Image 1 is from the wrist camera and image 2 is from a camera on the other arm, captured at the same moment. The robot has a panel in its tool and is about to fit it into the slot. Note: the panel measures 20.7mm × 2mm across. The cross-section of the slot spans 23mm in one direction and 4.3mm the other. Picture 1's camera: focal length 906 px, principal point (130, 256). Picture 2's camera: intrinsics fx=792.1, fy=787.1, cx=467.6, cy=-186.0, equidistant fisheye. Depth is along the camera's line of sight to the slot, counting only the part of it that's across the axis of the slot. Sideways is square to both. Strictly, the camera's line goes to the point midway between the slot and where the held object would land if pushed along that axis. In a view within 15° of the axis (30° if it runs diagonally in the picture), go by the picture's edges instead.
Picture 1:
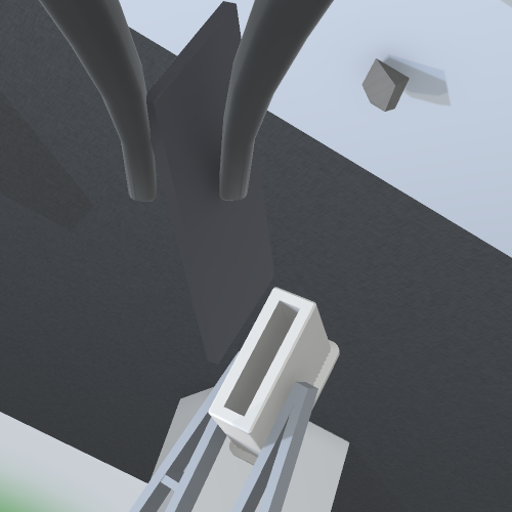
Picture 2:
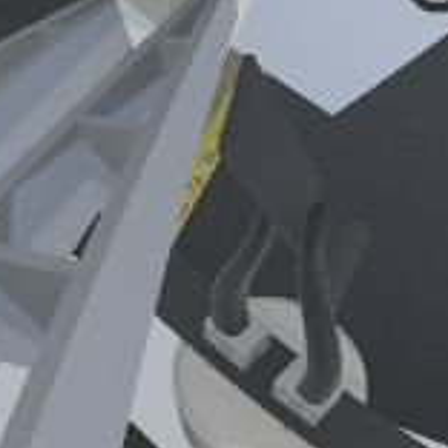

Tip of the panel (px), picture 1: (242, 317)
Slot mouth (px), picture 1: (262, 357)
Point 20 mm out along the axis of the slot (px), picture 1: (240, 317)
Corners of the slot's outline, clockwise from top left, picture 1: (279, 300), (300, 308), (244, 416), (223, 406)
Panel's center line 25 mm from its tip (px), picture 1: (223, 222)
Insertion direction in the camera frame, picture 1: [0.30, 0.43, 0.85]
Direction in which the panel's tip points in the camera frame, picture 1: [0.21, 0.63, 0.75]
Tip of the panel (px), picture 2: (234, 100)
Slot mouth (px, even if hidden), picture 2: (204, 49)
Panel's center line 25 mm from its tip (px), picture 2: (272, 160)
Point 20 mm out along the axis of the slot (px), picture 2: (228, 128)
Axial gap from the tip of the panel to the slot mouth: 14 mm
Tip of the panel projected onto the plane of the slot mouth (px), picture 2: (218, 44)
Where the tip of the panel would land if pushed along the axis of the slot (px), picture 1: (256, 344)

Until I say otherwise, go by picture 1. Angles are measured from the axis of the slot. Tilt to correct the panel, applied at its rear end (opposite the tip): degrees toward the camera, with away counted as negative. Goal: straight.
10°

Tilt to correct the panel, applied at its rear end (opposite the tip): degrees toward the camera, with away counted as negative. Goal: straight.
10°

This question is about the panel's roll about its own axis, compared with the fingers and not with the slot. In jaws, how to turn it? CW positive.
-31°

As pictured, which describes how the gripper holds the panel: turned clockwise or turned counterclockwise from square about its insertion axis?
It's held turned clockwise from square.

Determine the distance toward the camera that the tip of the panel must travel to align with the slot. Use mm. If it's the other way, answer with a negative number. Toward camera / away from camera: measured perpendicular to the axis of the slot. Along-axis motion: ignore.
3

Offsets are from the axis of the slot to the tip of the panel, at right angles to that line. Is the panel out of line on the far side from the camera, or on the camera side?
On the far side from the camera, 3 mm.

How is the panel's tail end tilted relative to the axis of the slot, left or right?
Right
